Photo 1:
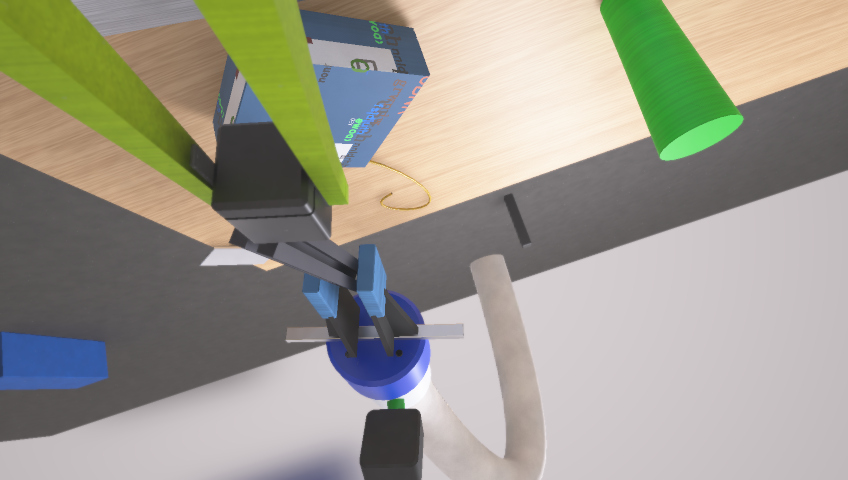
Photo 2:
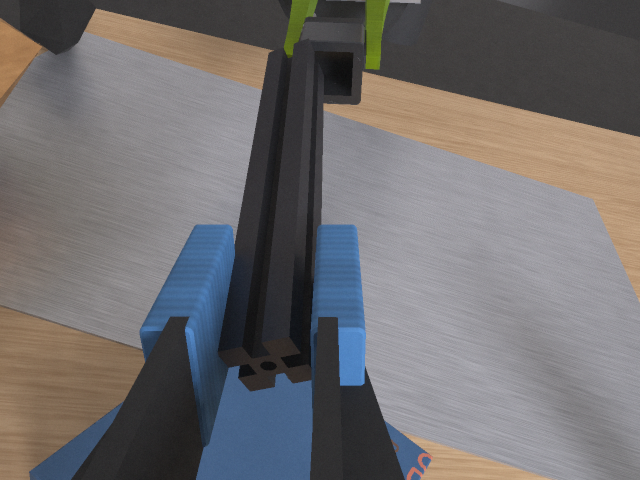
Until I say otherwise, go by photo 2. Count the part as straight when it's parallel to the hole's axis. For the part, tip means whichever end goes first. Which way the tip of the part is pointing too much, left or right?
It points too much to the left.
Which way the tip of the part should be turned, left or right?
It should be turned to the right.
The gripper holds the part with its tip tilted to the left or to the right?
The tip is tilted to the left.
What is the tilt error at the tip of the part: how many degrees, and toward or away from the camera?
5° toward the camera
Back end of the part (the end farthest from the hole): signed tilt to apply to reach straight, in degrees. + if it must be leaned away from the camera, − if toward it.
-5°
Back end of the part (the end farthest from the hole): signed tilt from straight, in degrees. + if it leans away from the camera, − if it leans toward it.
5°
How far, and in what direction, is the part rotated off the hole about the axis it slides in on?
21 degrees counterclockwise
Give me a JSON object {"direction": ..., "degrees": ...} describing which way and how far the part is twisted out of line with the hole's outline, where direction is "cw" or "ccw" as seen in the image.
{"direction": "ccw", "degrees": 21}
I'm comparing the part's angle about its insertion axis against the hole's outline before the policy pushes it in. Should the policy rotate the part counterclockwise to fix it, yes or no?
No.
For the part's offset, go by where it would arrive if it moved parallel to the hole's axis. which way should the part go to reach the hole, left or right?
right
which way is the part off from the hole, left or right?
left
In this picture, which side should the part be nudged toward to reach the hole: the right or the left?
It should be nudged toward the right.
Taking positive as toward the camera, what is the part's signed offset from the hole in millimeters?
+2.5 mm
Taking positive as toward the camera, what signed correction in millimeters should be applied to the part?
-2.5 mm
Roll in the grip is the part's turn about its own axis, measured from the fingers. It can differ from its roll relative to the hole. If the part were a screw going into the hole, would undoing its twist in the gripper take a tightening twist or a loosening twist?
It would take a tightening twist of 20 degrees.
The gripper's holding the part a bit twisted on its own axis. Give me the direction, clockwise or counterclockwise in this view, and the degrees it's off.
Counterclockwise, 20°
